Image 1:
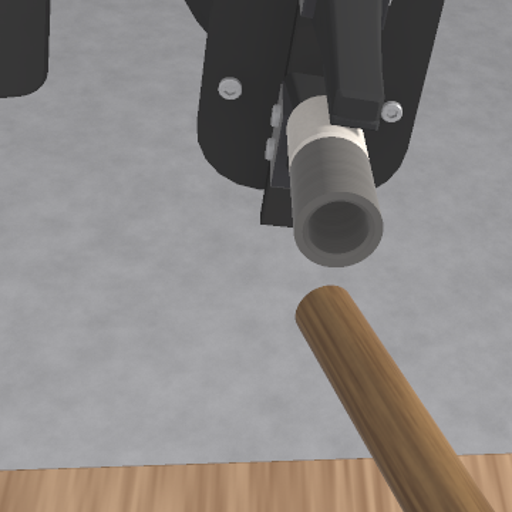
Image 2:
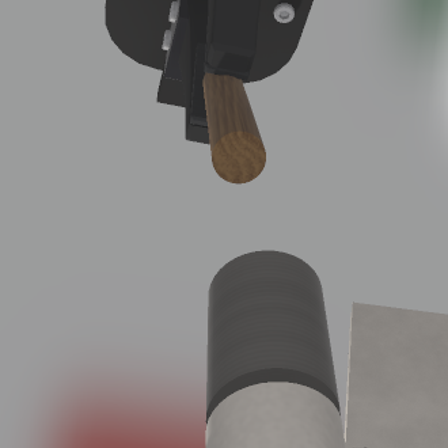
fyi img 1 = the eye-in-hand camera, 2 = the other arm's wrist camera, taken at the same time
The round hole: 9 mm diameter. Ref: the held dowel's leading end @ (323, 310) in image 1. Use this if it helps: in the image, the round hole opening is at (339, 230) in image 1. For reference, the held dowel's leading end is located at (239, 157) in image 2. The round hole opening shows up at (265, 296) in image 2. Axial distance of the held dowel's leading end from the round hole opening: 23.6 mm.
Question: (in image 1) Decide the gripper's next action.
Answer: Tilt the held dowel's tail end 16° to the left, pivoting on its tip. Move the held dowel 3 mm to the right and 3 mm further from the camera. Then slide it straight in.
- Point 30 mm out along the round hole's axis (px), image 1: (358, 361)
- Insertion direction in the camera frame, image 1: [-0.22, -0.47, 0.86]
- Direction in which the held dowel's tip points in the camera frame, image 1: [-0.48, -0.44, 0.76]
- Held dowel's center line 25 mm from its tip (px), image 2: (229, 115)
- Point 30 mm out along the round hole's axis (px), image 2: (256, 158)
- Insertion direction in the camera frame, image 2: [0.05, 0.47, -0.88]
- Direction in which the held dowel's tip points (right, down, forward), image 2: [0.10, 0.22, -0.97]
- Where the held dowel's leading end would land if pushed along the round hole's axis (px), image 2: (242, 268)
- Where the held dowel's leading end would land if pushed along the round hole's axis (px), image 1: (313, 213)

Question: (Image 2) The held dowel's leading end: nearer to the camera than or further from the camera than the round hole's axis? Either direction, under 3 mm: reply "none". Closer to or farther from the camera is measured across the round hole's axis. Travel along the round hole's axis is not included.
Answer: Nearer
